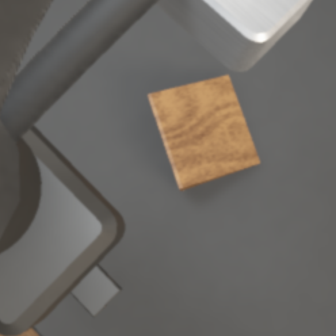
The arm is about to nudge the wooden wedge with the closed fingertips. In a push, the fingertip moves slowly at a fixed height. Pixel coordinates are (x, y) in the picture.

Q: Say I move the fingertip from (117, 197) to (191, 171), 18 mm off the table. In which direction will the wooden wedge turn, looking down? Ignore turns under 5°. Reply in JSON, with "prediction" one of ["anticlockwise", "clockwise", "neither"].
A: {"prediction": "anticlockwise"}

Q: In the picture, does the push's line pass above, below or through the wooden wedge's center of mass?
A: Below it

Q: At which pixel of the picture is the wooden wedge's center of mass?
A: (193, 134)

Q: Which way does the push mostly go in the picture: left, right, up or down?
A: right
